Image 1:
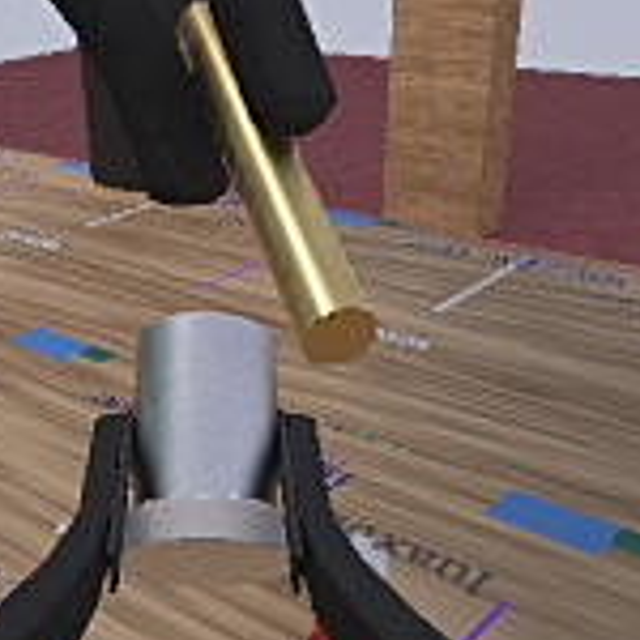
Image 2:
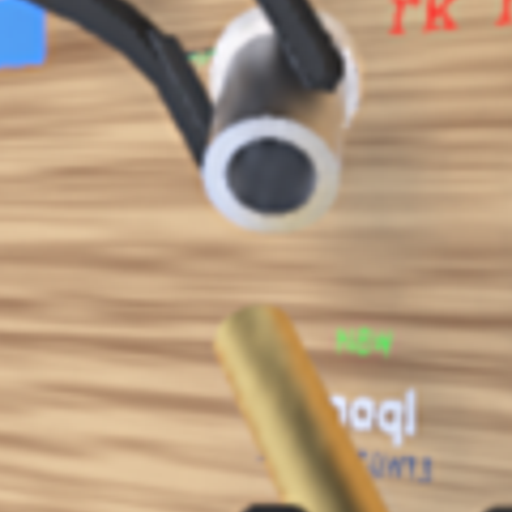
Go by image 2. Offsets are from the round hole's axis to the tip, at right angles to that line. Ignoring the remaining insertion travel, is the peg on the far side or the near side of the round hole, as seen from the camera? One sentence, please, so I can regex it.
It is on the far side.
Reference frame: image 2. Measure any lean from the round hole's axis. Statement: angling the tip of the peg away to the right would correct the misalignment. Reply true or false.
true
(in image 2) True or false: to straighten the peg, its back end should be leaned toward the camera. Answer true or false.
false
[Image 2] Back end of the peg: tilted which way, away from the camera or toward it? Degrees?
Toward the camera, 4°
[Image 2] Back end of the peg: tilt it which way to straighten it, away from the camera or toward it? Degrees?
Away from the camera, 4°
